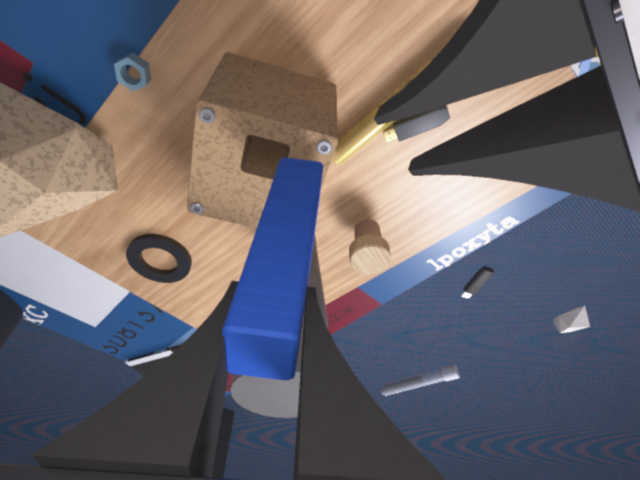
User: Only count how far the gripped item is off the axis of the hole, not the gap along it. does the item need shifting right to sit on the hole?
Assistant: no
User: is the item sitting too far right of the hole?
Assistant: yes
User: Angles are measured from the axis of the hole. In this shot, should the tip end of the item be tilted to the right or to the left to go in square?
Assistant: It should be tilted to the left.
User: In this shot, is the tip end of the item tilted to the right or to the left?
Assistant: It's tilted to the right.
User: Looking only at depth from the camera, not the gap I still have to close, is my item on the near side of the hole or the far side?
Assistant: It's on the far side.
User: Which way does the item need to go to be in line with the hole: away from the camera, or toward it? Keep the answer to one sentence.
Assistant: It needs to go toward the camera.
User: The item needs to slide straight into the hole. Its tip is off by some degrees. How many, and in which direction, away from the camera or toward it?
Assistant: 5 degrees, away from the camera.
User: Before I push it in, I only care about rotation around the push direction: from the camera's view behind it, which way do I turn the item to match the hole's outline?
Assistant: Clockwise
